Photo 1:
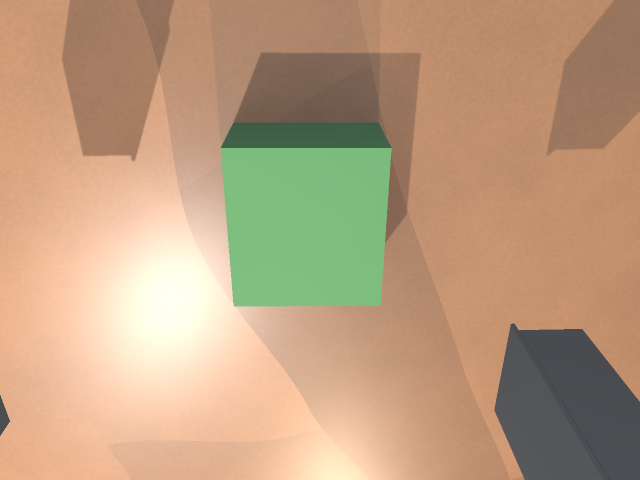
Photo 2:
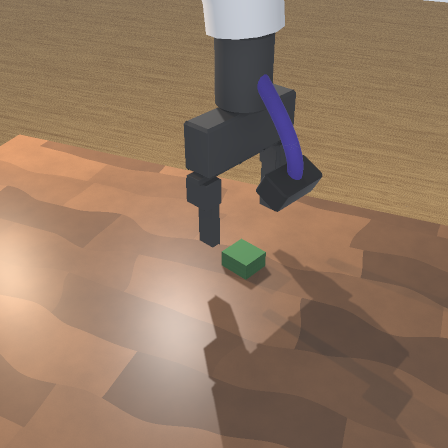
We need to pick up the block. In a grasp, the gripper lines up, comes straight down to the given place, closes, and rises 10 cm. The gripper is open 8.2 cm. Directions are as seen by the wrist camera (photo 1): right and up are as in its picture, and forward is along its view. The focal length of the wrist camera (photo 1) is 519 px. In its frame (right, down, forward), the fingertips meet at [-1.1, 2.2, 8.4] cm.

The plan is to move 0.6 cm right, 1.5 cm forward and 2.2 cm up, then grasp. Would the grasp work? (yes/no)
no

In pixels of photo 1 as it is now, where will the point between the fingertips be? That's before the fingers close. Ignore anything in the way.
[292, 240]

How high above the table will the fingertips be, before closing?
2.1 cm
